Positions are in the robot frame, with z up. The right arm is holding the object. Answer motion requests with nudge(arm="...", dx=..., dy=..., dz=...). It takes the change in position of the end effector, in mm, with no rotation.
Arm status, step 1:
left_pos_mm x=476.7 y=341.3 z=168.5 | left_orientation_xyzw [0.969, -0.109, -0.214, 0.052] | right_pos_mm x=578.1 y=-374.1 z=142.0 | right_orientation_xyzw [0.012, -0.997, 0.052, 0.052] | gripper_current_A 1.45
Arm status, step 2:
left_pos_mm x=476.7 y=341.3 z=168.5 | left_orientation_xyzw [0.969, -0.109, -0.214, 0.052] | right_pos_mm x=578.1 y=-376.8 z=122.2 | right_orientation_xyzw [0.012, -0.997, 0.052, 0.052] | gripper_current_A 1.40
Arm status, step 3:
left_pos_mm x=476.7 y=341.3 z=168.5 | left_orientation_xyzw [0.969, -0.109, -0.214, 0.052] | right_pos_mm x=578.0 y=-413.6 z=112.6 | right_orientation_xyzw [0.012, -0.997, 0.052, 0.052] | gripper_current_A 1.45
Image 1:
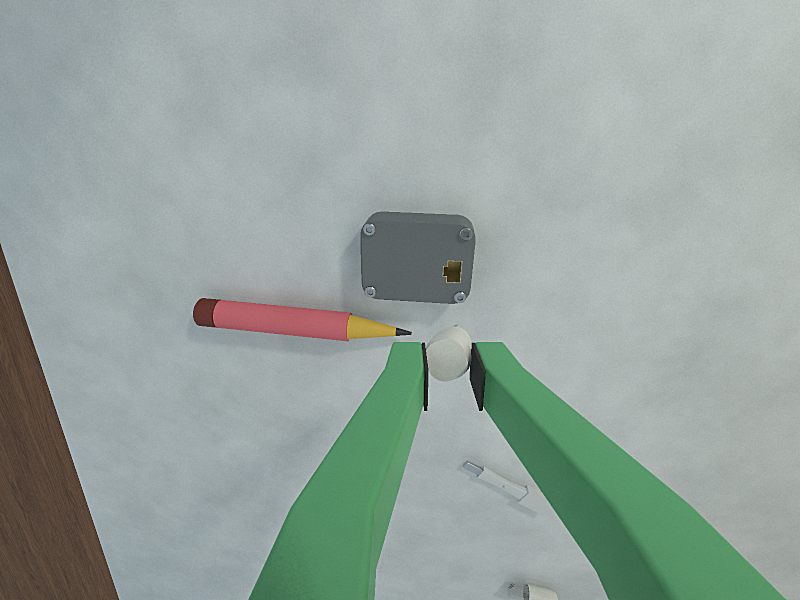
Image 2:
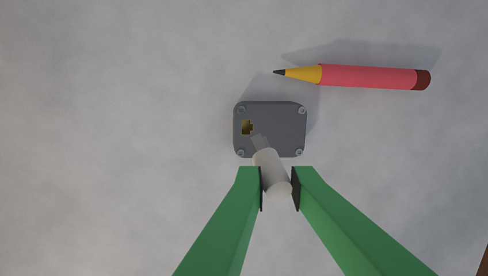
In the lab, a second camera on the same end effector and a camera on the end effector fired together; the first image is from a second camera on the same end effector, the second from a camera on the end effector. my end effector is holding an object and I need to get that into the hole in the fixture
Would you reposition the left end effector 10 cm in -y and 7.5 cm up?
nudge(arm="left", dx=0.0, dy=-100.0, dz=75.0)
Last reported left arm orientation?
[0.969, -0.109, -0.214, 0.052]
